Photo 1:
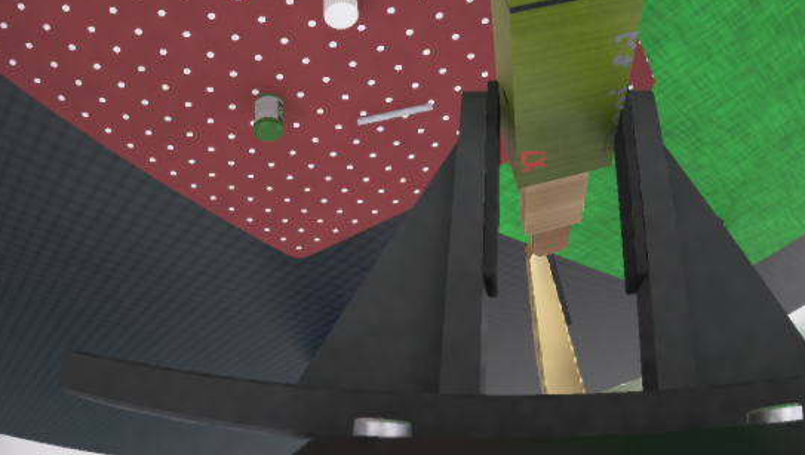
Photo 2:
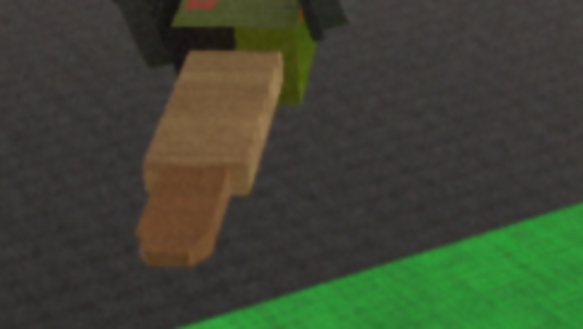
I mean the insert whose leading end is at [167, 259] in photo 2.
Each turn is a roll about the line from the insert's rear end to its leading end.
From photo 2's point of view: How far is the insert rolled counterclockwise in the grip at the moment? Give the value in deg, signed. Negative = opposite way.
-15
